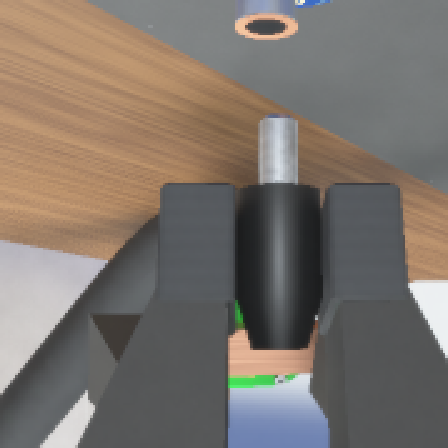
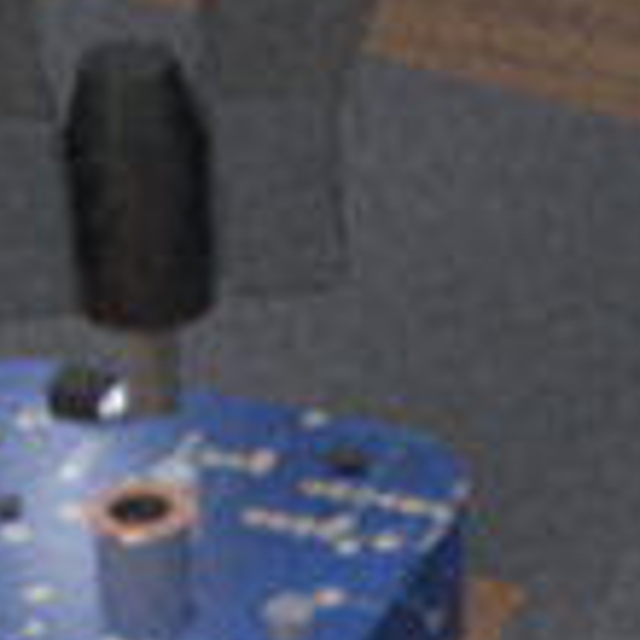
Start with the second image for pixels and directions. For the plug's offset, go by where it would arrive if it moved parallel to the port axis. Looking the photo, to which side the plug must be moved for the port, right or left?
Left

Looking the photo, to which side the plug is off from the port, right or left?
Right

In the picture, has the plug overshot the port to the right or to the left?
It has overshot to the right.

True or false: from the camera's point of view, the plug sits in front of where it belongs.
True

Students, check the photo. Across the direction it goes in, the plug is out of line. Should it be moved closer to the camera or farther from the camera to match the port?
Farther

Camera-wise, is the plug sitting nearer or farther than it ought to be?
nearer
